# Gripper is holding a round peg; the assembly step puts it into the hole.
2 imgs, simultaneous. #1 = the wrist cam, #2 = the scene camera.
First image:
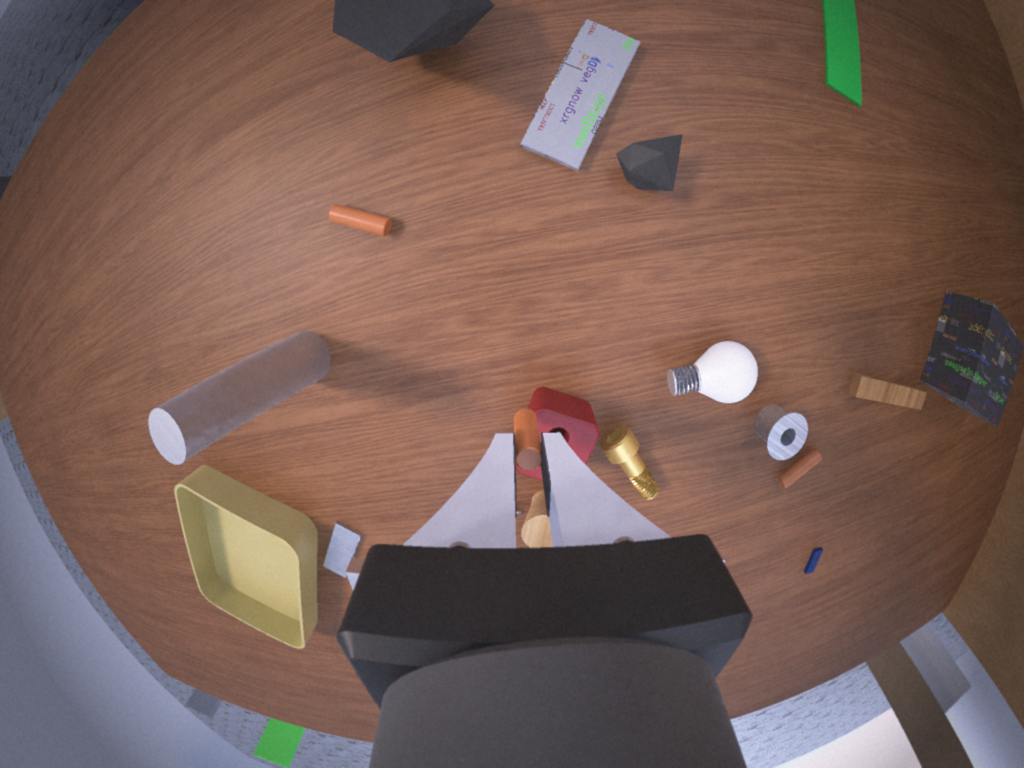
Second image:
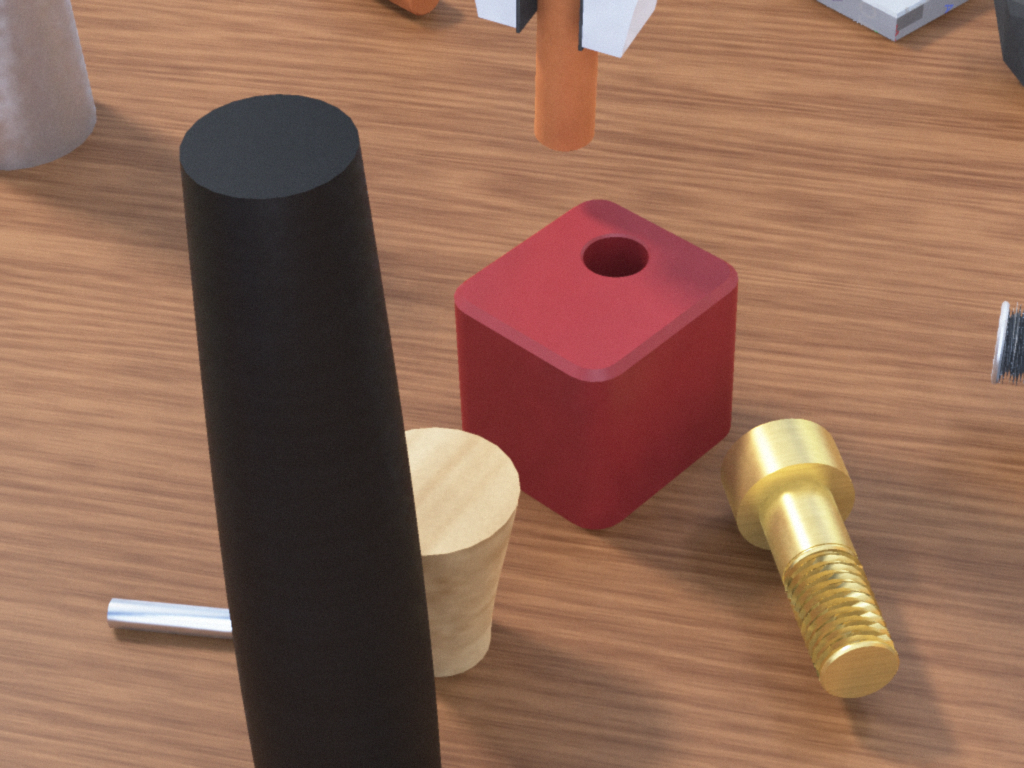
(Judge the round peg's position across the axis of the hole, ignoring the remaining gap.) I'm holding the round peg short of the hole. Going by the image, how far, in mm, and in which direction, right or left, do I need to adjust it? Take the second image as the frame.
8.0 mm, right
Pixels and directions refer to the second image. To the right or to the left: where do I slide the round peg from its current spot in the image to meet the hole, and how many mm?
To the right, 8.0 mm
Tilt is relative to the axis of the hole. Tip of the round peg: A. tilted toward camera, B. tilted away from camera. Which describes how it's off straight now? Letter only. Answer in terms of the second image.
B
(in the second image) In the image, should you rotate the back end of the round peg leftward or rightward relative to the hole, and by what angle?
Leftward, 2°
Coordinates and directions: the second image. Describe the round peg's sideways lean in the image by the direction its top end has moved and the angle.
Right, 2°
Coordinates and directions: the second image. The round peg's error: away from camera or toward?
Away from the camera.
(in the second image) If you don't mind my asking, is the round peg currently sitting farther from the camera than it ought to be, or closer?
farther
